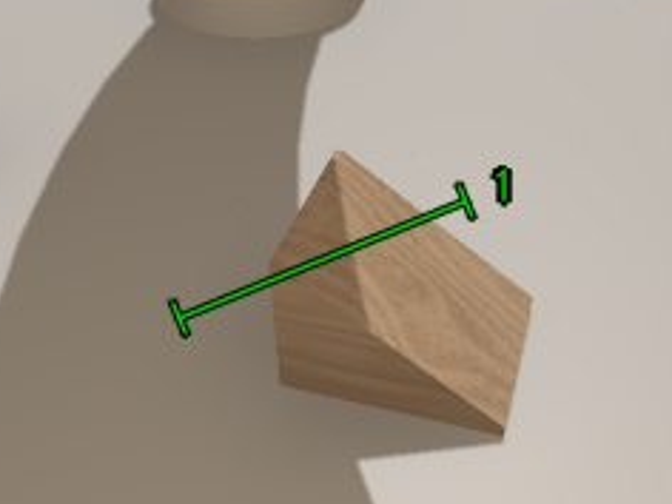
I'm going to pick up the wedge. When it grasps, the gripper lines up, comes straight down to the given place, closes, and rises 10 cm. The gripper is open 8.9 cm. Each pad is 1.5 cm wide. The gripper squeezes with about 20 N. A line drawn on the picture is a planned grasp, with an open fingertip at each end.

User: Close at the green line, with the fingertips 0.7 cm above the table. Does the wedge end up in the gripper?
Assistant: No.
